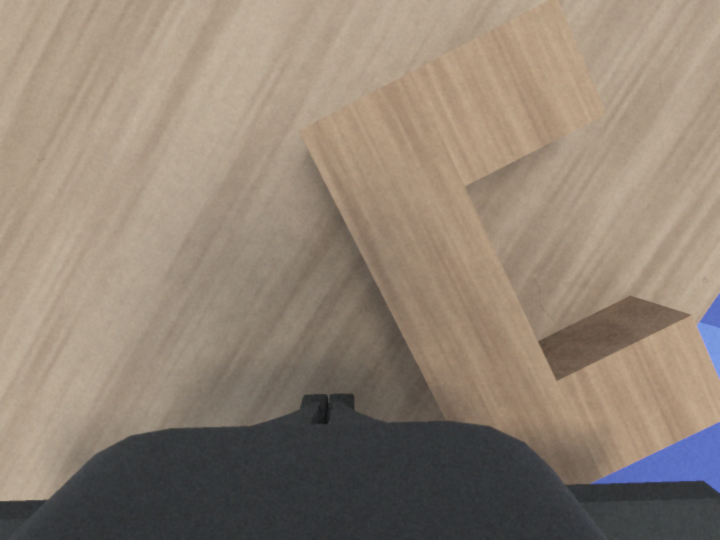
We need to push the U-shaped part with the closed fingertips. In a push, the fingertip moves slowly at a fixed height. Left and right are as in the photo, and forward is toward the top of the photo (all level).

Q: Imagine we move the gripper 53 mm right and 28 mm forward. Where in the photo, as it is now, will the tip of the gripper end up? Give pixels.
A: [540, 312]

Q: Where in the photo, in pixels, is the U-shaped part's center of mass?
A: [490, 280]

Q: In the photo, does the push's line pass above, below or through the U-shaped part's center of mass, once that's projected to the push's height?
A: Below it

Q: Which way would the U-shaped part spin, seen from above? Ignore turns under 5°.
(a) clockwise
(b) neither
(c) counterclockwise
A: c
